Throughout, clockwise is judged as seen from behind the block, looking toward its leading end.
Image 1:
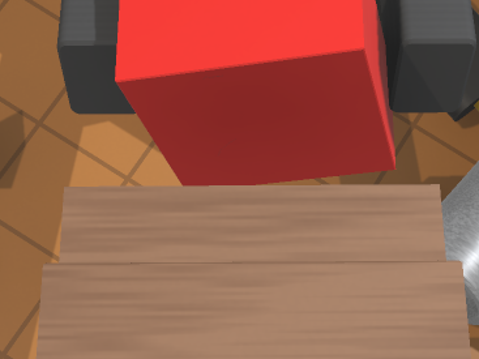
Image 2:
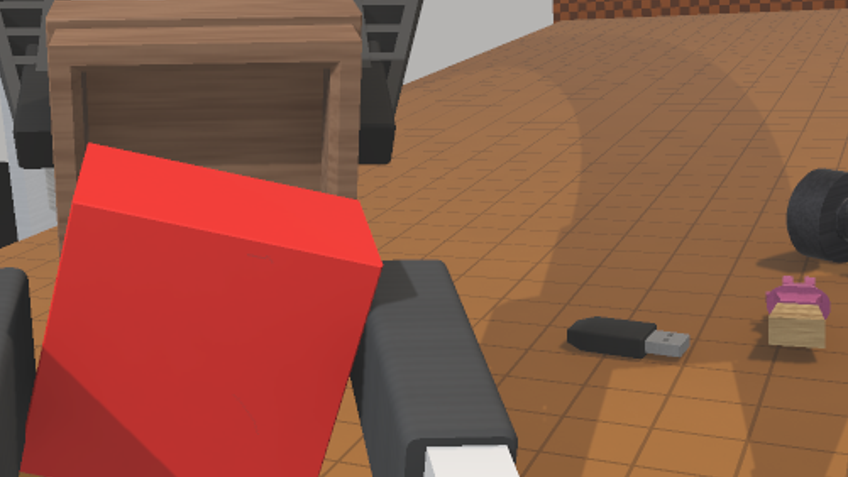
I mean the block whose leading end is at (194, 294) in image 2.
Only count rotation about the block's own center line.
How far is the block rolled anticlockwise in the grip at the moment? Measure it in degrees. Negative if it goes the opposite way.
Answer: -14
